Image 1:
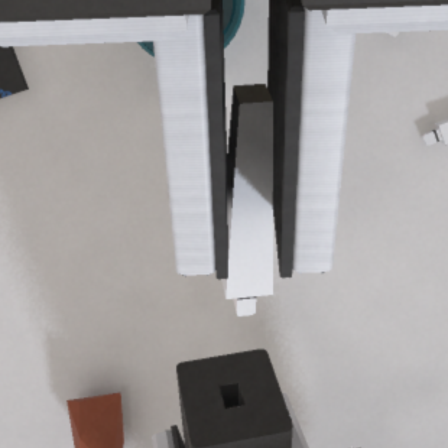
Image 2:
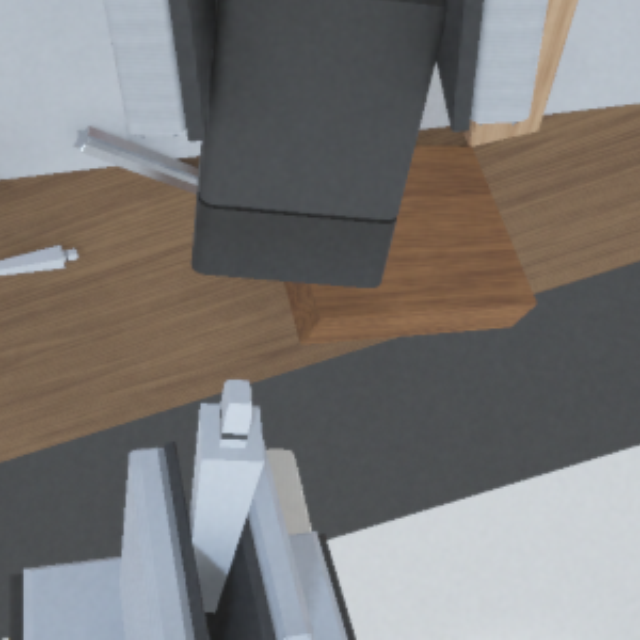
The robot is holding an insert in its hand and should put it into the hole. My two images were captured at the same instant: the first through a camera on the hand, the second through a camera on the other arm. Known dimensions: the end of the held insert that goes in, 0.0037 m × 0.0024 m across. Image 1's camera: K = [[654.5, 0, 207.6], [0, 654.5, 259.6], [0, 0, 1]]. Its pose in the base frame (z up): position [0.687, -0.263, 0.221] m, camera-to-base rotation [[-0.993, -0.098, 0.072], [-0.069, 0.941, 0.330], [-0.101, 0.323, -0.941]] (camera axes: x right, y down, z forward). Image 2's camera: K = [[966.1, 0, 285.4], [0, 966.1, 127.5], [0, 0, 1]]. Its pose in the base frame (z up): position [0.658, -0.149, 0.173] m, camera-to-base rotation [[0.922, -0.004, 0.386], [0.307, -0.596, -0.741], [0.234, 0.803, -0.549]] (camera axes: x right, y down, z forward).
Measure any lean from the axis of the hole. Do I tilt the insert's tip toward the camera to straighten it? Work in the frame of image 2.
Yes.
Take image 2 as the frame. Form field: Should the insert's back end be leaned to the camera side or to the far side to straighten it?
The back end should be leaned 2° to the far side.
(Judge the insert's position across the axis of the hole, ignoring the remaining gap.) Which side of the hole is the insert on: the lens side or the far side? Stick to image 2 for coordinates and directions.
the lens side
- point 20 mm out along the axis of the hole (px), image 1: (228, 295)
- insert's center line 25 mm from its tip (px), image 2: (204, 566)
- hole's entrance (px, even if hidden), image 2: (284, 217)
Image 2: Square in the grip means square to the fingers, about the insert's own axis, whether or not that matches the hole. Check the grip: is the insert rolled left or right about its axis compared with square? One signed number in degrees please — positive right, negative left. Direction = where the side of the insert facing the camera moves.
-9
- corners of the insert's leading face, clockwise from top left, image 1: (234, 300), (248, 298), (252, 315), (238, 316)
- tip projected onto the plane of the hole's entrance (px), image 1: (244, 401)
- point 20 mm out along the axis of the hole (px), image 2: (255, 387)
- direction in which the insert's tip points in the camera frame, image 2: [0.17, -0.86, -0.49]
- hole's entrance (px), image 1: (231, 394)
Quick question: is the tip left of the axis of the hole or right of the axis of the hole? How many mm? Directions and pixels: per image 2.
left, 1 mm
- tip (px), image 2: (239, 391)
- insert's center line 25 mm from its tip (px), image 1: (250, 136)
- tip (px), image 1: (243, 307)
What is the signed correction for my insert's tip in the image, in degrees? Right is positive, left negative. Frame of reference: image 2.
-2°
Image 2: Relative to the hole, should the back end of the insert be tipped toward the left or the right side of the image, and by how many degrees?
Toward the right side, 2 degrees
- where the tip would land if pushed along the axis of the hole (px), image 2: (265, 227)
